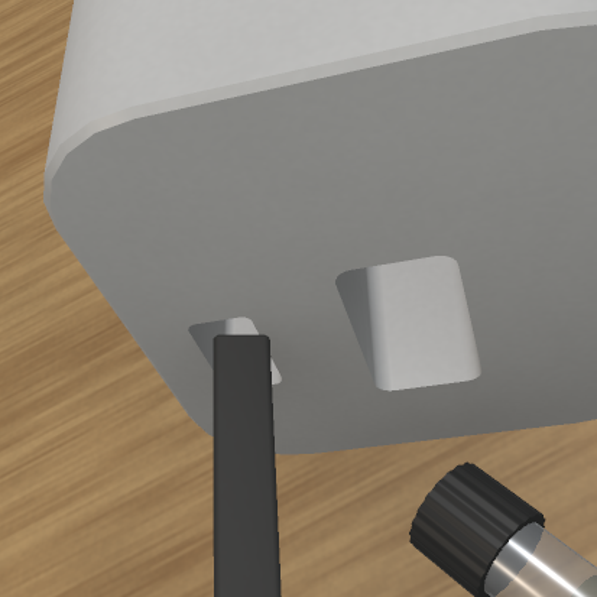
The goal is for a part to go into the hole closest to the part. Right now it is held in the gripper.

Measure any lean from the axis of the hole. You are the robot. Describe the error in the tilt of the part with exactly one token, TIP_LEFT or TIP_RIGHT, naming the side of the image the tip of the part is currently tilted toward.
TIP_LEFT

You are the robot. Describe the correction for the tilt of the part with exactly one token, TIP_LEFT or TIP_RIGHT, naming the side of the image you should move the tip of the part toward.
TIP_RIGHT

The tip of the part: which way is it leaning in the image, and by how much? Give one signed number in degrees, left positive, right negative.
1.8°

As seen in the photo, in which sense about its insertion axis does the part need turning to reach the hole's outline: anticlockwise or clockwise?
anticlockwise

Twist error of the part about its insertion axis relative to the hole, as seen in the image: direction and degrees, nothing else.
clockwise 18.3°

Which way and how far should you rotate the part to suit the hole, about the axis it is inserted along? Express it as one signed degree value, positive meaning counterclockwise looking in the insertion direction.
+18.3°

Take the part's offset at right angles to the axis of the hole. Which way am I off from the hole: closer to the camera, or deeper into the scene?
Deeper into the scene.

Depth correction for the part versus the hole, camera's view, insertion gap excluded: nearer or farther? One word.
nearer
